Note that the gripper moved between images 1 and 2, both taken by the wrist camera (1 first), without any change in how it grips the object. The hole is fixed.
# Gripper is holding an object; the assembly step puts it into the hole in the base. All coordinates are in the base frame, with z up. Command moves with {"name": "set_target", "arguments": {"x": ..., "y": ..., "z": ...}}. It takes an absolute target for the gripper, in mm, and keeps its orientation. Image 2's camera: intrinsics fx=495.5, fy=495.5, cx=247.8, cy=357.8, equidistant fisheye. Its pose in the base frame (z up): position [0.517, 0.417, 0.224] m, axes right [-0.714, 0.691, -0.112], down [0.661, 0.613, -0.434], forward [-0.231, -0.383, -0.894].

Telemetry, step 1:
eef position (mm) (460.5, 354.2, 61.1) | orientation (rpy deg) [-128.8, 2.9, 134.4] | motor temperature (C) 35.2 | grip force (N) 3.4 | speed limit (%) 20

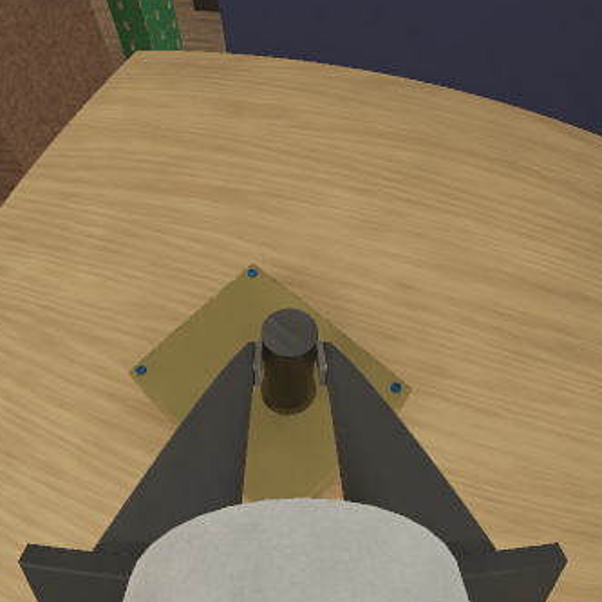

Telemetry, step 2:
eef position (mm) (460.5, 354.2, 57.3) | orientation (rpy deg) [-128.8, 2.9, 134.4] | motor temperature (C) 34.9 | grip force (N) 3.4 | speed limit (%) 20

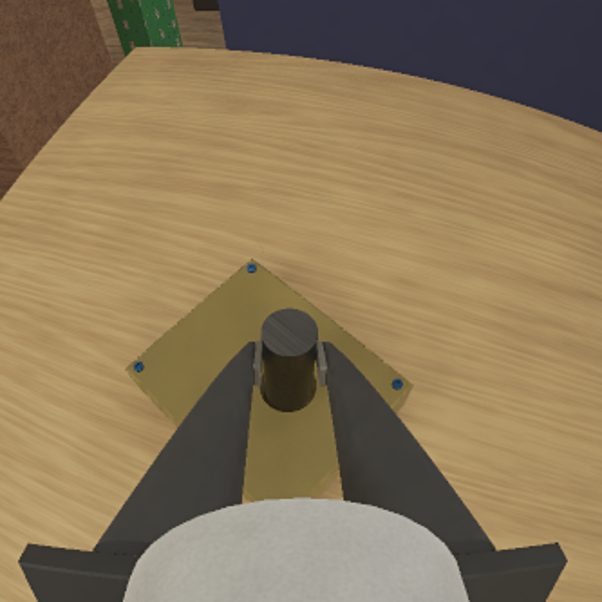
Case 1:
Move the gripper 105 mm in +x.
{"name": "set_target", "arguments": {"x": 565.5, "y": 354.2, "z": 57.3}}
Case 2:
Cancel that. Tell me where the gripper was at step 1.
(460.5, 354.2, 61.1)
